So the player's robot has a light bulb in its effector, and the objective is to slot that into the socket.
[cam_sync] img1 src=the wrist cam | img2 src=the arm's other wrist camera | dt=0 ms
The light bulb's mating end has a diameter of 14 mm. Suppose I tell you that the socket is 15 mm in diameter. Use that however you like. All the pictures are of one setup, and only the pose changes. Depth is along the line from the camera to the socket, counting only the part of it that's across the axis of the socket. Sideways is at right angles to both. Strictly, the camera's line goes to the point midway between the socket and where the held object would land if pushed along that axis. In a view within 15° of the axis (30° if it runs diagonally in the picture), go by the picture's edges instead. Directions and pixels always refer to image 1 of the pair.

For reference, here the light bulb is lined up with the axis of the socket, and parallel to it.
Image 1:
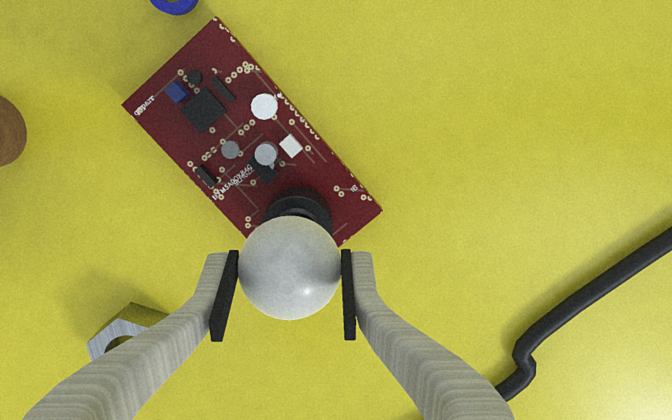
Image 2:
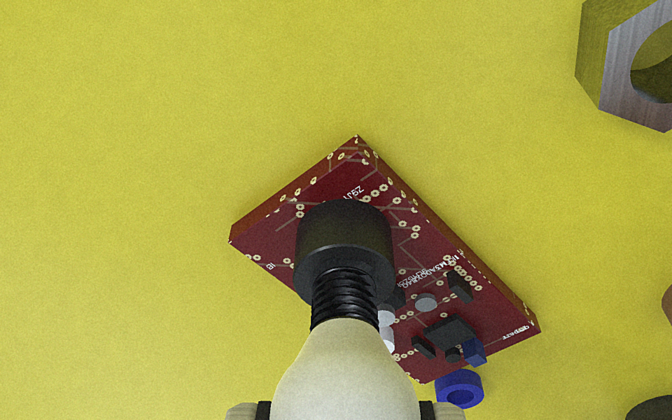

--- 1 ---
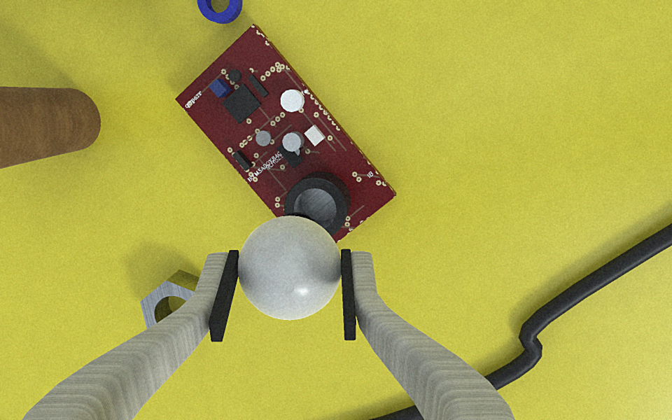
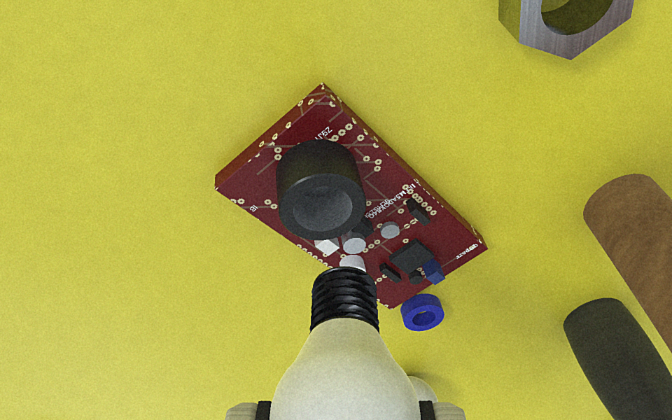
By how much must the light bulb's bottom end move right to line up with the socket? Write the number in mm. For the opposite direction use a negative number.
1.5

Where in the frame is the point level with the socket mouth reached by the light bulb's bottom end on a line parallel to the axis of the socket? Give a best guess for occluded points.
(310,213)

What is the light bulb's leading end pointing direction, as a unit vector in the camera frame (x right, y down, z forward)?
[-0.02, -0.24, 0.97]

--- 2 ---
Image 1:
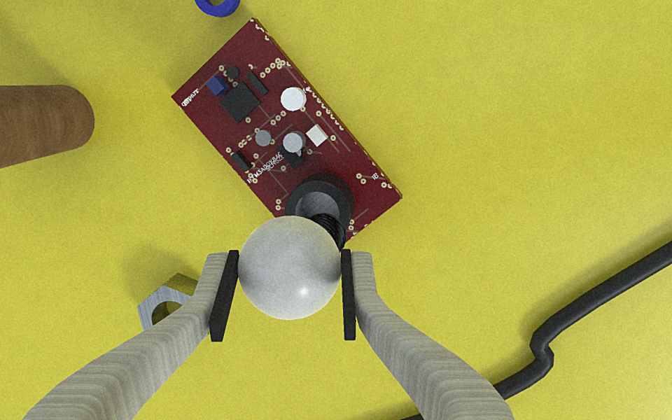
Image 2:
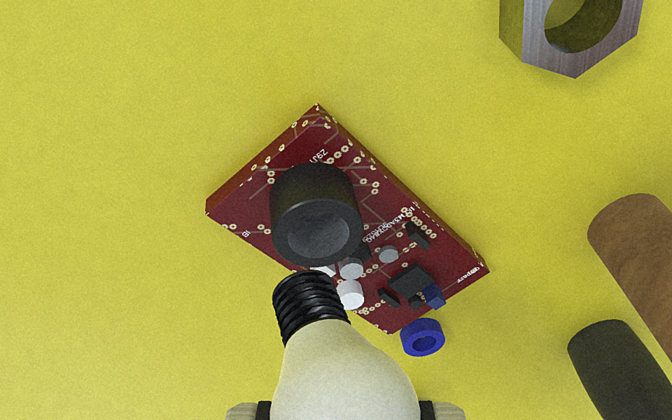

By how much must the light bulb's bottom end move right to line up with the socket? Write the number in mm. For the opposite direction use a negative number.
-5.5

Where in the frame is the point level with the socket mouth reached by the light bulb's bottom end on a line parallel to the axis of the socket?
(333,218)

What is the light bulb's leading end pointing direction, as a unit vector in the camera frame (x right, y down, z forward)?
[0.28, -0.24, 0.93]
